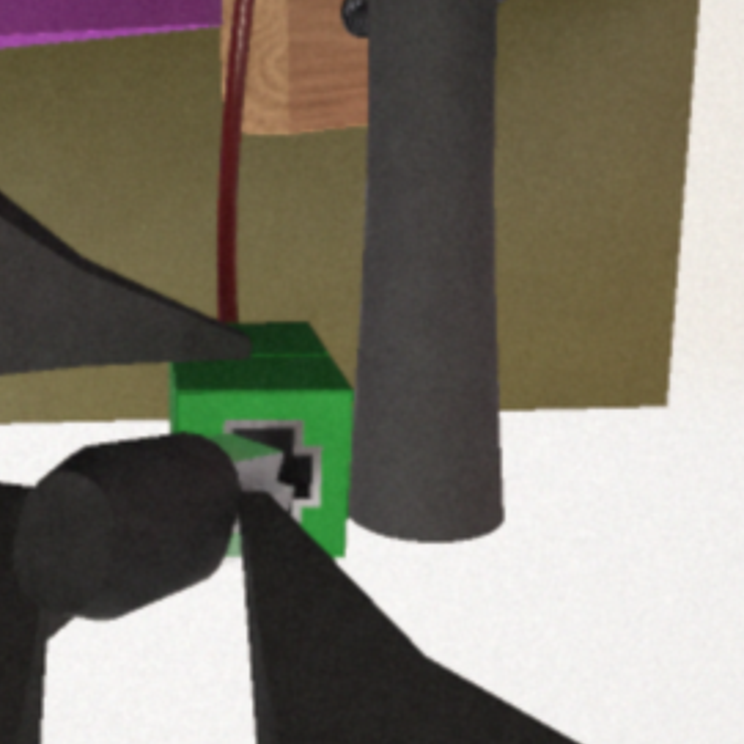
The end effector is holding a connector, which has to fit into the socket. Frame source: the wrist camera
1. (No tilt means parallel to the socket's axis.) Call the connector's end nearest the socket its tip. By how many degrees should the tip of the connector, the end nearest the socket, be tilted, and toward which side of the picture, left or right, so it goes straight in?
22° to the left

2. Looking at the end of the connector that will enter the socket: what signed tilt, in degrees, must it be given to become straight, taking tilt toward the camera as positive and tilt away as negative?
21°

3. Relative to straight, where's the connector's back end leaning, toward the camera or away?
It's leaning toward the camera.

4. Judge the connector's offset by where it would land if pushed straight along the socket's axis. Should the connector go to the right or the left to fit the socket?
It should go to the right.

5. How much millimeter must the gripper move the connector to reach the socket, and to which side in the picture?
2.7 mm to the right

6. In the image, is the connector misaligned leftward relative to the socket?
Yes

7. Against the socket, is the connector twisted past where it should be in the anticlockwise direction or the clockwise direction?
clockwise

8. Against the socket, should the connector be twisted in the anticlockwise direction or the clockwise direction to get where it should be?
anticlockwise

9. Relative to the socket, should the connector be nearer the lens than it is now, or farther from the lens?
Farther

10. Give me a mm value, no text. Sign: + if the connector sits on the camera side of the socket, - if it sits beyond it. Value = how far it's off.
2.5
